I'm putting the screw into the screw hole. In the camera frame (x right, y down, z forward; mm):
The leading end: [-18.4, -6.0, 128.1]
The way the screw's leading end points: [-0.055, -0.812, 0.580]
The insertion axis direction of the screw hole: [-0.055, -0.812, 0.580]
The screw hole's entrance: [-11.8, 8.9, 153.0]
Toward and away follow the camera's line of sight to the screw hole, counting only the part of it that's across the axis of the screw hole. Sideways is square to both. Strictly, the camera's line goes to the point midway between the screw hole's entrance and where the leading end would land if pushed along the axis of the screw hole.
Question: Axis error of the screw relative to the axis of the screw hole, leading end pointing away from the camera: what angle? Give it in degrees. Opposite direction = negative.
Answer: 0
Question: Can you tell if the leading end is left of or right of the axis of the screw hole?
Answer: Left
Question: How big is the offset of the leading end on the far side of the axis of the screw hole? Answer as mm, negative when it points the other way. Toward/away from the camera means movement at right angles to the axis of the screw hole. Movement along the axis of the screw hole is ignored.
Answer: -28.2
